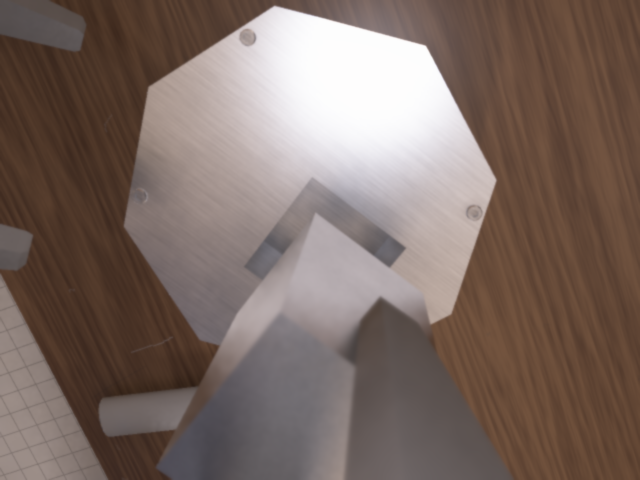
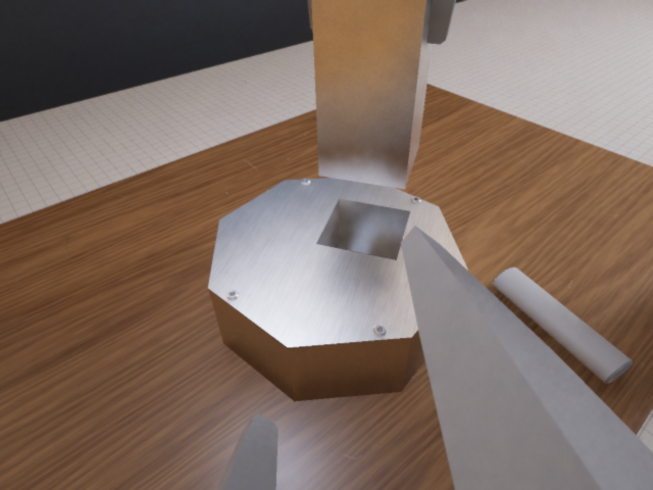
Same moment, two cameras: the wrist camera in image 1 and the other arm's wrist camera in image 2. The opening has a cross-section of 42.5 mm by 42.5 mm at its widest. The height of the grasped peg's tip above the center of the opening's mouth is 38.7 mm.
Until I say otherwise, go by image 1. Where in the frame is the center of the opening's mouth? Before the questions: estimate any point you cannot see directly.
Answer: [324, 257]
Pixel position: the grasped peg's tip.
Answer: [328, 303]
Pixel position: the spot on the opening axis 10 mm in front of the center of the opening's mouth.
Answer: [322, 265]
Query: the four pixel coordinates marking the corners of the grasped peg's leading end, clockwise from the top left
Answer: [315, 212], [422, 293], [341, 388], [237, 313]
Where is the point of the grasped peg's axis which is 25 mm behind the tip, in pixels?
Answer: [323, 335]
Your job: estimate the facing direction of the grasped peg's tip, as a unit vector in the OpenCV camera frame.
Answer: [0.07, -0.25, 0.96]
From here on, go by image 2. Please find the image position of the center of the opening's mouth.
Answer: [365, 226]
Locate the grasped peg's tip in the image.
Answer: [371, 160]
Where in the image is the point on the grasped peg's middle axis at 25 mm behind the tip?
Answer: [373, 112]
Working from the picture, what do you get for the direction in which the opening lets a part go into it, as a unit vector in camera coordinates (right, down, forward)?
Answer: [0.00, 0.76, 0.65]
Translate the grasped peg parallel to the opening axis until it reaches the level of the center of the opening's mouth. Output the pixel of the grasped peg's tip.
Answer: [367, 221]
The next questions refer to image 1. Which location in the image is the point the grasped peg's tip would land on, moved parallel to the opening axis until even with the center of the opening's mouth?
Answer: [335, 265]
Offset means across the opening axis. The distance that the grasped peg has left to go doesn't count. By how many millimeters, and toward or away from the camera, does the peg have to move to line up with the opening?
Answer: 2 mm toward the camera.
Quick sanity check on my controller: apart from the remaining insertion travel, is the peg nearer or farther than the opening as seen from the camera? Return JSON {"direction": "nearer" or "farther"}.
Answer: {"direction": "farther"}
